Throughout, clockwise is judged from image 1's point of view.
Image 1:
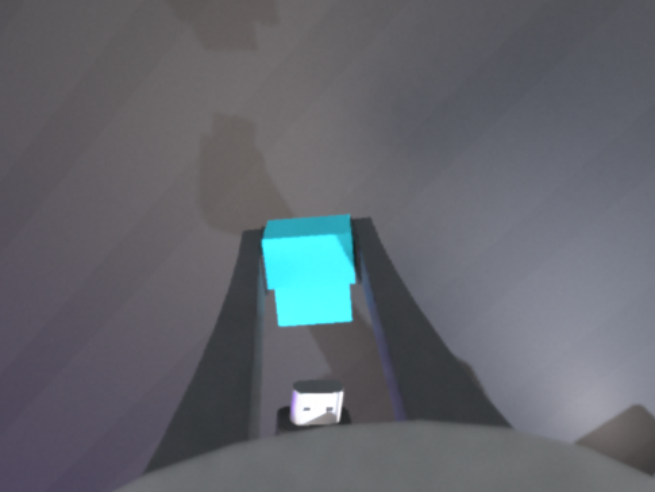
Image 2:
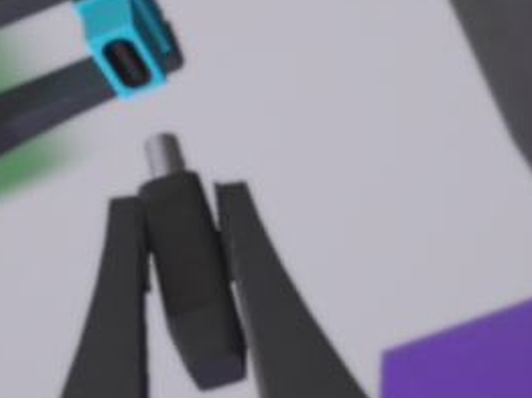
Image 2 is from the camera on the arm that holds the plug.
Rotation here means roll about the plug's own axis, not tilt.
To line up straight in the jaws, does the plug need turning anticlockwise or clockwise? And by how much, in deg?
7° anticlockwise
